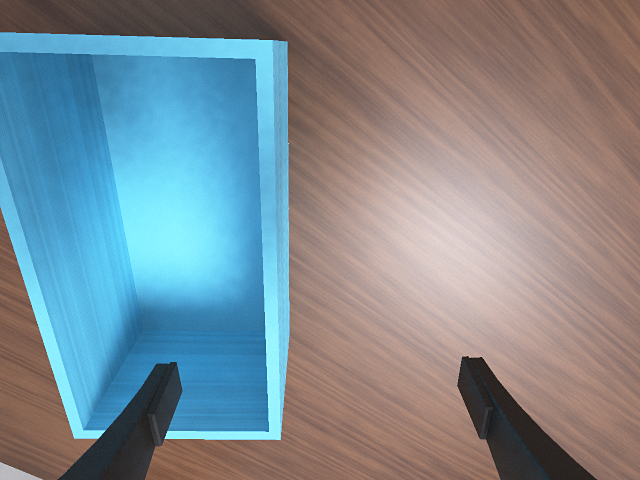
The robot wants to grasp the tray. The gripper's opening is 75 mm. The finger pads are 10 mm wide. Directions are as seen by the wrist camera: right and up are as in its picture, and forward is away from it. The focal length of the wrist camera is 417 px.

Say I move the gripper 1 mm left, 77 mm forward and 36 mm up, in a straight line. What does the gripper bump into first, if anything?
The tray
